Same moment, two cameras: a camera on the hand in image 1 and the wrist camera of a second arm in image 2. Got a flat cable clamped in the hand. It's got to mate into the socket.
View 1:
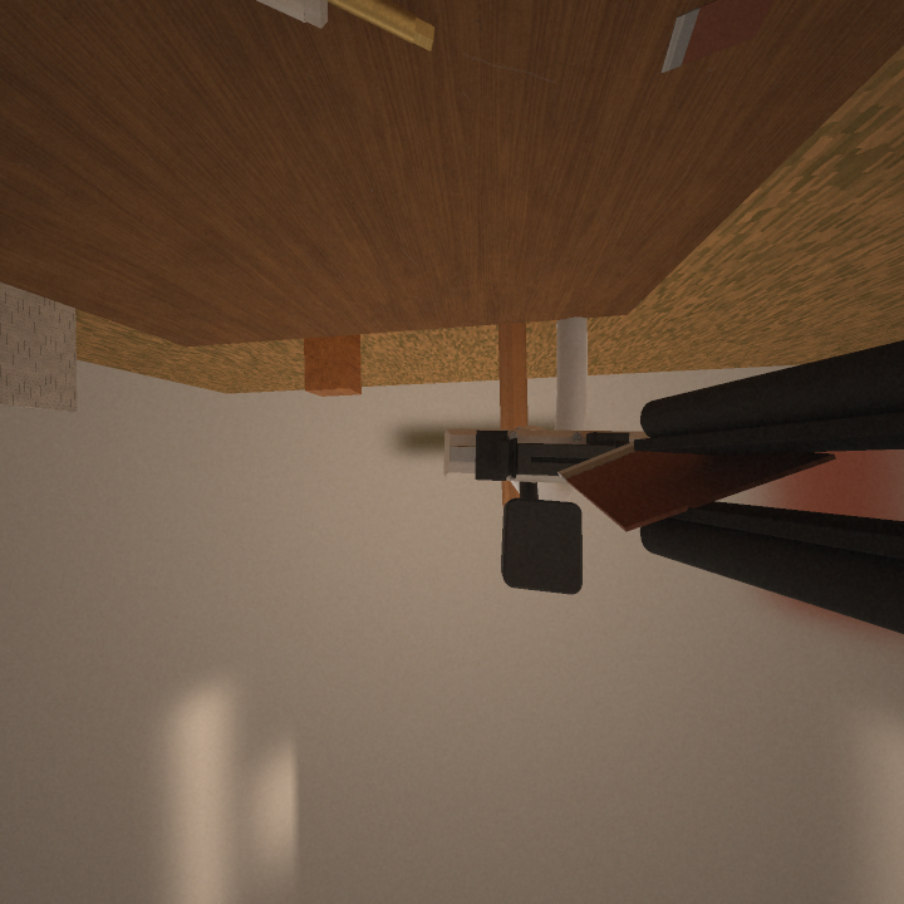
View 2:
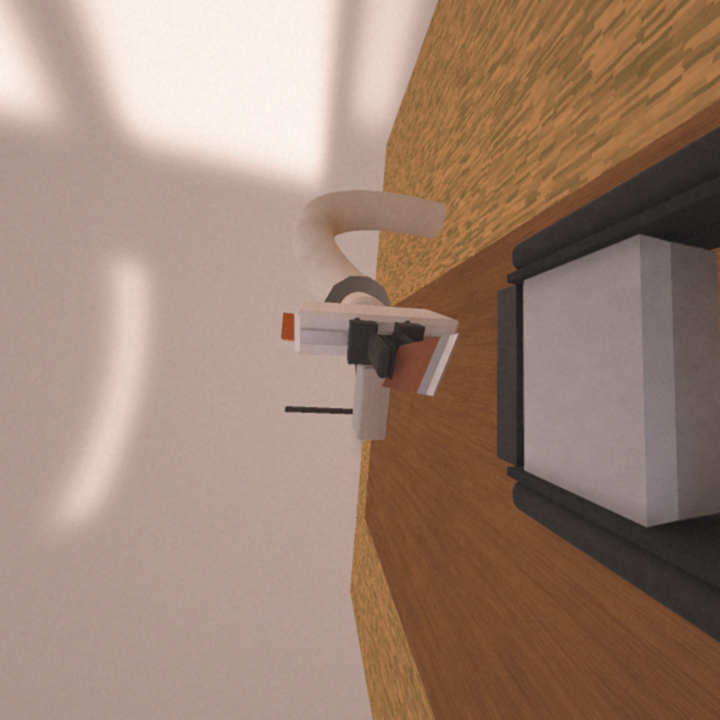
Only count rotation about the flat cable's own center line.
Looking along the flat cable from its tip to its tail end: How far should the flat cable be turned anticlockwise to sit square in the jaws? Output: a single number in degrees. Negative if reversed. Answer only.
25
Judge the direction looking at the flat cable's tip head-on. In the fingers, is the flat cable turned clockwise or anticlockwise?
Clockwise
